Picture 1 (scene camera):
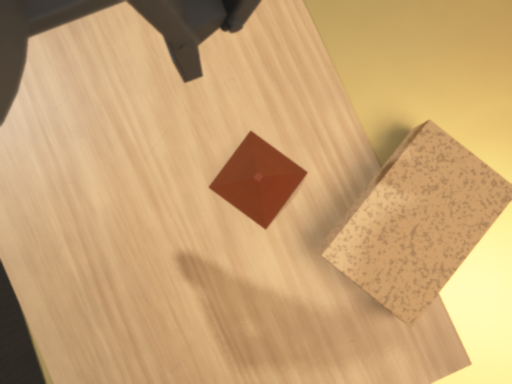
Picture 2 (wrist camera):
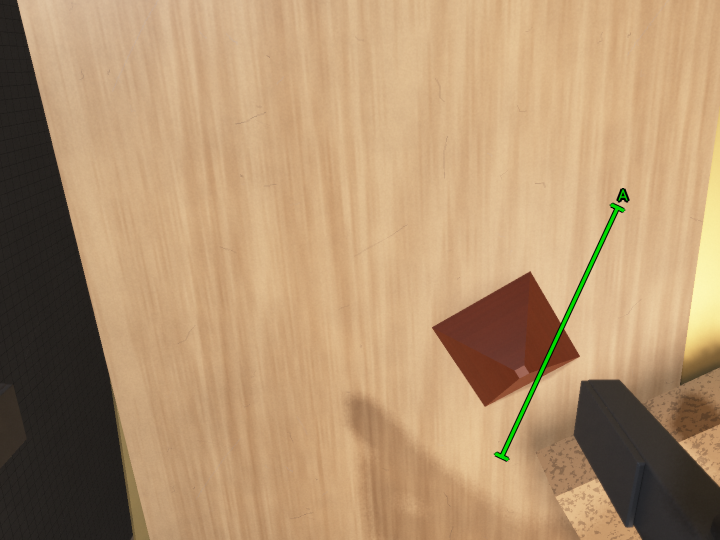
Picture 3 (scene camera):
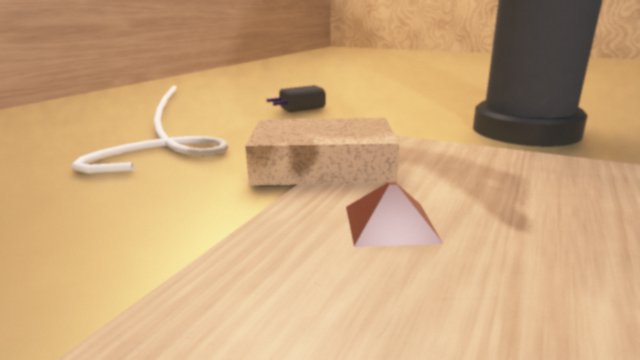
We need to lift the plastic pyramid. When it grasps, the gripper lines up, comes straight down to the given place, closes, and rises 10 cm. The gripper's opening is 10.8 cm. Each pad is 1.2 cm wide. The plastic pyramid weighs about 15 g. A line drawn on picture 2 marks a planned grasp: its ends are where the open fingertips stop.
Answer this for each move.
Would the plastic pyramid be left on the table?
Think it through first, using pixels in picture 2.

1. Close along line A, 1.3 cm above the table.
Open fingertips: (501, 456) and (617, 207)
Way in: clear.
The fingers overlap it by 0.8 cm from their tips.
They meet a corner or a slope.
That's too steep for friction to hold.
Answer: Yes.
